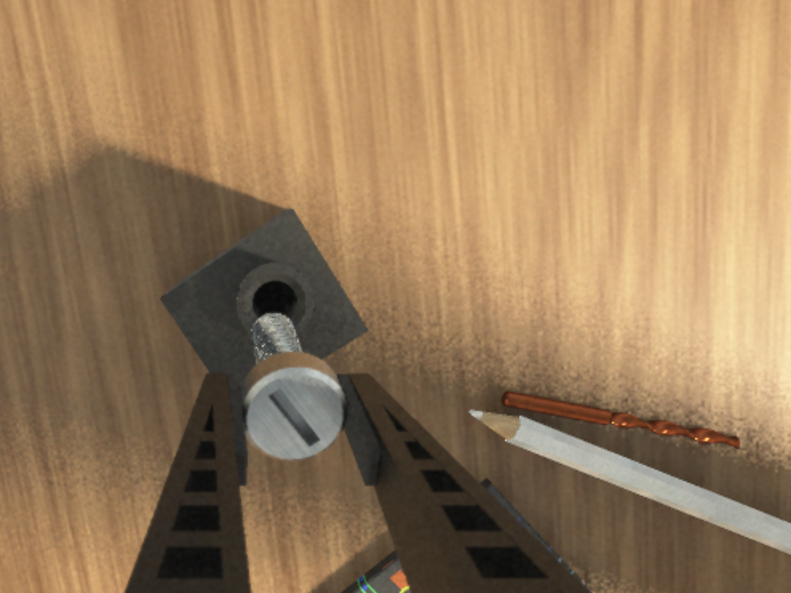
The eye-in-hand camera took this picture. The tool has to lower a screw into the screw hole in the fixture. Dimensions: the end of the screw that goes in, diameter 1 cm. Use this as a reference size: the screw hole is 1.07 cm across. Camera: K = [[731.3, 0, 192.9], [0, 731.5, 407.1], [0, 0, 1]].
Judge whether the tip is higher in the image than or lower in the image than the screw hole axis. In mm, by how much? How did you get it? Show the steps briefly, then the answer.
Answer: Tip at (272, 332), screw hole at (275, 304)
Gap along the axis ≈ 9.4 mm
Pushed straight in, it lands at (271, 326)
Its miss has a component of 22.0 px toward the bottom of the picture
Scale that way ≈ 4.19 px/mm
Offset = 22.0 / 4.19 = 5.3 mm
=> 5.3 mm lower
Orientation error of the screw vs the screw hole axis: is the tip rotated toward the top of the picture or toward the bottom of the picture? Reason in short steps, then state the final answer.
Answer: Tip at (272, 332)
30 mm back along its center line: (287, 390)
If it were straight, that would be at (277, 357)
The difference has a component of 33.8 px toward the bottom of the picture
At about 5.18 px/mm, that's 33.8 / 5.18 = 6.5 mm
Its back end leans asin(6.5 / 30) = 13° that way, so its tip points toward the top of the picture
=> Up
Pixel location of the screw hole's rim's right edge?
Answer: (297, 304)
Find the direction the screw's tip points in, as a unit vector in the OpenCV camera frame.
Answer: [0.00, -0.46, 0.89]
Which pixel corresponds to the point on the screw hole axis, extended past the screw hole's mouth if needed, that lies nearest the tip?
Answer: (276, 309)
